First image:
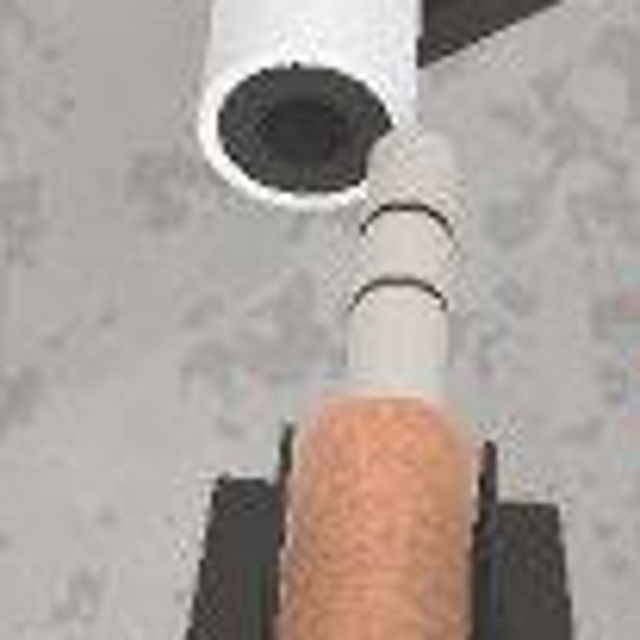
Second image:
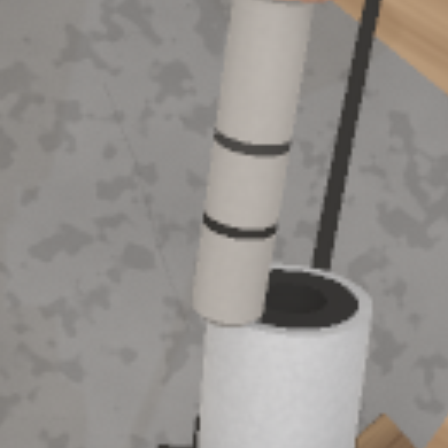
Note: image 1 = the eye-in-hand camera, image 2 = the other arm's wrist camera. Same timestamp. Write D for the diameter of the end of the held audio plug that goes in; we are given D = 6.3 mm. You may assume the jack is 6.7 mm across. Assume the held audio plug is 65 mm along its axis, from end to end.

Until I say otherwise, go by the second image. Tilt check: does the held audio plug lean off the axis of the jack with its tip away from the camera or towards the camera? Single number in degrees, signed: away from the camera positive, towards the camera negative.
1

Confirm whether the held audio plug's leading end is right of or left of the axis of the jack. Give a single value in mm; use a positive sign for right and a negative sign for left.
-6

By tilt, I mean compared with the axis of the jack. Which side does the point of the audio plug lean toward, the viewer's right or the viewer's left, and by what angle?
The viewer's left, 4°

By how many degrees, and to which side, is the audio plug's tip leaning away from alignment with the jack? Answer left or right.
4 degrees, left

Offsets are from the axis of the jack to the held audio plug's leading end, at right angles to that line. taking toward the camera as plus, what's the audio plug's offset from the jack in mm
+6 mm

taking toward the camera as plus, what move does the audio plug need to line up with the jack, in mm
-6 mm

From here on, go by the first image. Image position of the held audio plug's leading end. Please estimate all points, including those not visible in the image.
(414, 154)

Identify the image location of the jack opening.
(305, 131)

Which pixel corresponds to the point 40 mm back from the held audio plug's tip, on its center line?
(377, 582)

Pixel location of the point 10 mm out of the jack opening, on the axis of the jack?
(295, 229)

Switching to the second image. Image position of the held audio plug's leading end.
(226, 316)

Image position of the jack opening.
(291, 298)

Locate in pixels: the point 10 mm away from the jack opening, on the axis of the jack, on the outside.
(301, 198)

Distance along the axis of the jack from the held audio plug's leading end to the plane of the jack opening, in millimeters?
0 mm

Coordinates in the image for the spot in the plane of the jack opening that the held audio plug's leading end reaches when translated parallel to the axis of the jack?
(225, 319)

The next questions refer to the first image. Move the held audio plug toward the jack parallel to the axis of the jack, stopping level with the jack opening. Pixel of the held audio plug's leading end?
(414, 151)
